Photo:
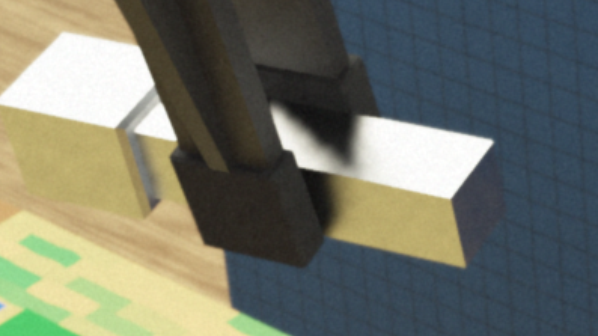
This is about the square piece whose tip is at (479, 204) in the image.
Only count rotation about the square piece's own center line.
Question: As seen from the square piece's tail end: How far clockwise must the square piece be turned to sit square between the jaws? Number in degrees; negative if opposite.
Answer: 5

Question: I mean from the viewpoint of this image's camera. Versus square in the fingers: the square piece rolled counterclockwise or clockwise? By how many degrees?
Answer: Clockwise, 5°
